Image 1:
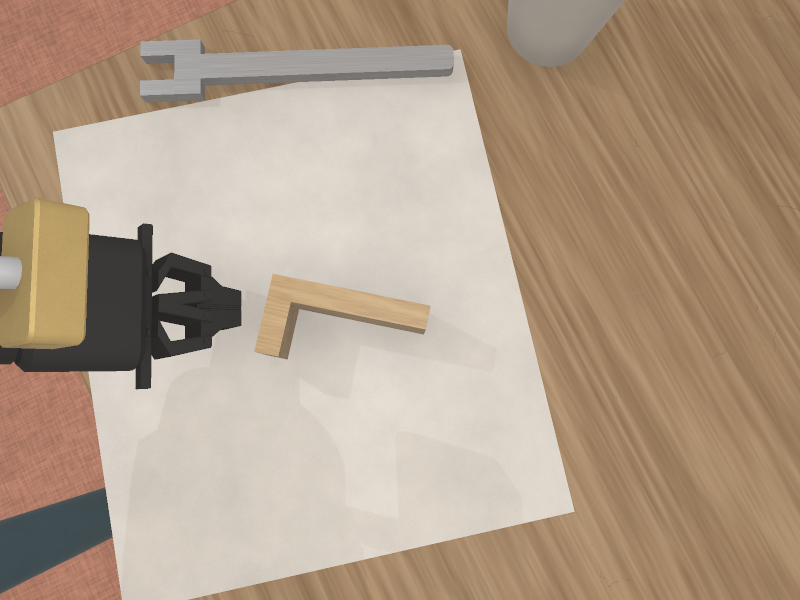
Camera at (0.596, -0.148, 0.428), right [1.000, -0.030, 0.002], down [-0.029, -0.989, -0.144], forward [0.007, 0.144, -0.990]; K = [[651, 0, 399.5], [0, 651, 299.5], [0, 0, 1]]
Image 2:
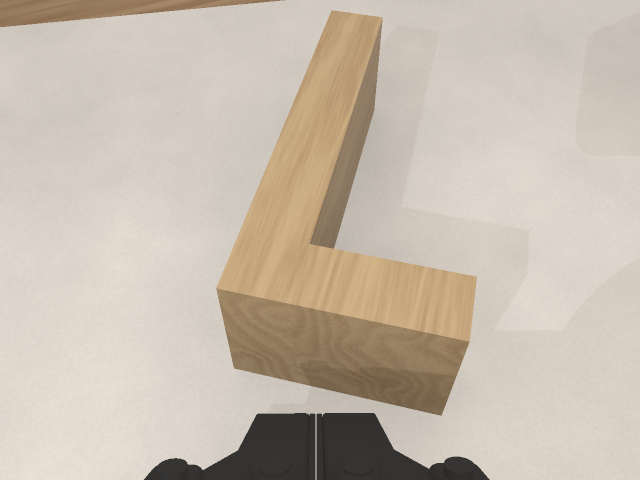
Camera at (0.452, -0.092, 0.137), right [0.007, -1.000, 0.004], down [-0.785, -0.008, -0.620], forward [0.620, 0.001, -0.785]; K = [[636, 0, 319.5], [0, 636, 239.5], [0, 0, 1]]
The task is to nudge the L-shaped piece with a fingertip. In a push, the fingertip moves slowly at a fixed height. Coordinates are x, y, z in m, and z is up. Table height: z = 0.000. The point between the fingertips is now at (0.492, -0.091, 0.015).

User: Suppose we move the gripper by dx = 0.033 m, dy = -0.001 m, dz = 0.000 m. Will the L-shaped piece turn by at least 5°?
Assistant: No.

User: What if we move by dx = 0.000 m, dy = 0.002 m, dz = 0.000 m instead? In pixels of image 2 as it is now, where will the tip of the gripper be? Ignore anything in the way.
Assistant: (308, 471)
